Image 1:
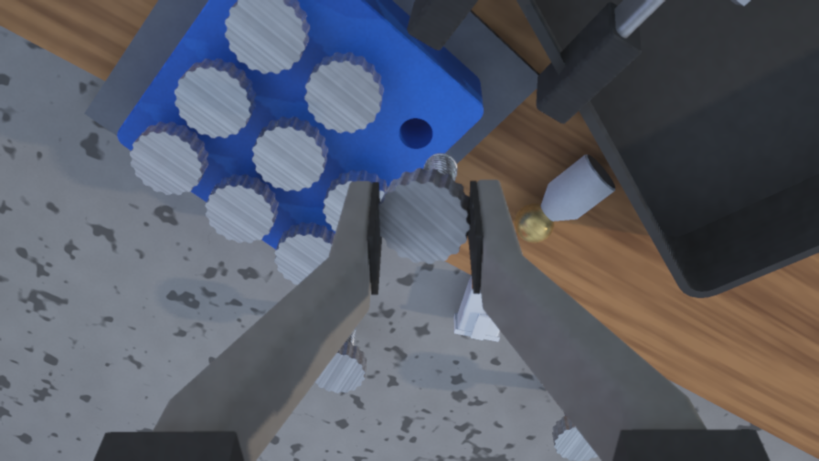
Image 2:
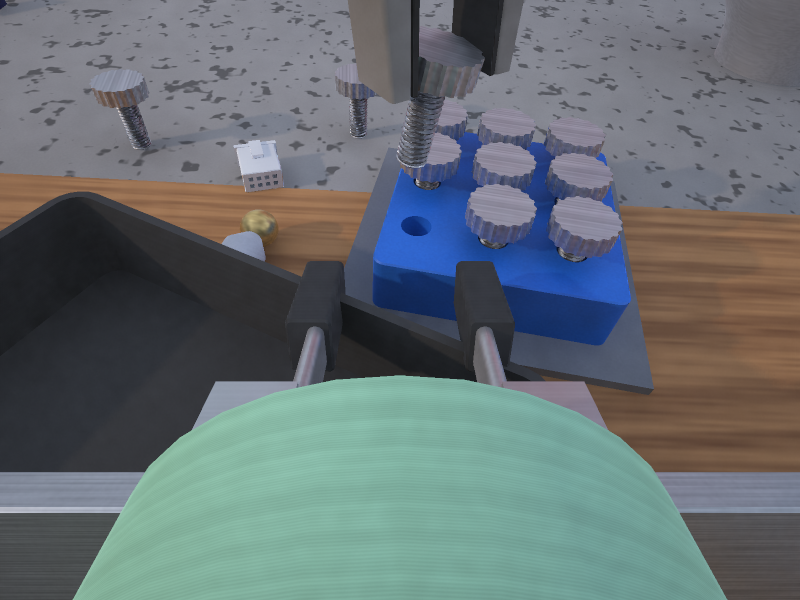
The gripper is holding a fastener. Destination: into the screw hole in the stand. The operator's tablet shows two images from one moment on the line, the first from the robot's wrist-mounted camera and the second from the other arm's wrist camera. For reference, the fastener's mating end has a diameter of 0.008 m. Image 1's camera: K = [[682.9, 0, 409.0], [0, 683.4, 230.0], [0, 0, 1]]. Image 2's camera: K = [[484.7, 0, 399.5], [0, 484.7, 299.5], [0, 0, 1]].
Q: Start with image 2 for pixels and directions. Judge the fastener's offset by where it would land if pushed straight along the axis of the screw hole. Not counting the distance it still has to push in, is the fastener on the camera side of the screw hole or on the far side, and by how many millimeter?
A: On the camera side, 7.8 mm.

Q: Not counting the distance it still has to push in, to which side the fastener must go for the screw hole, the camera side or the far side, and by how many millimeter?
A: To the far side, 7.8 mm.

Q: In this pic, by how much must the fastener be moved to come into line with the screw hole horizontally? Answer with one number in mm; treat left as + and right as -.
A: -3.1 mm

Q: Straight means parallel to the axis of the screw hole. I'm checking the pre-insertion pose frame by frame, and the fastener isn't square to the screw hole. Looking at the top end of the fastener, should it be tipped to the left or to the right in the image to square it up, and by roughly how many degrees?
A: To the left, about 9°

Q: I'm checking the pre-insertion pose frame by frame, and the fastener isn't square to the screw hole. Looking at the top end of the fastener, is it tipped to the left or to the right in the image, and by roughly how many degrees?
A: To the right, about 9°

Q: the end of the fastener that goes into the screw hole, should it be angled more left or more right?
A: right
